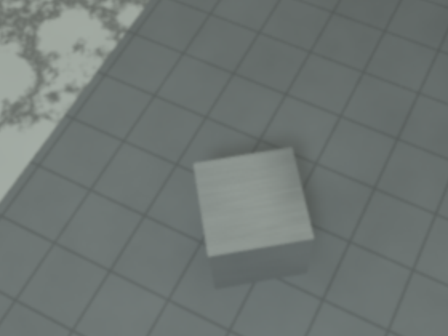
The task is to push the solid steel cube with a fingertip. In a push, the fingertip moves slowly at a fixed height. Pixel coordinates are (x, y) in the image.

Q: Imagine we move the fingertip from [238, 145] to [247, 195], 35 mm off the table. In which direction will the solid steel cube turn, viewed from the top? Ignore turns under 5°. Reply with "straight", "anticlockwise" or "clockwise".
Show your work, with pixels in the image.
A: In the image, it goes mostly down.
The center of mass is at [252, 220]. Projected to the push's height, it's at [252, 214].
The push's line passes through the center of mass.
Pushing down, through the center of mass, slides it with almost no turn.
Answer: straight
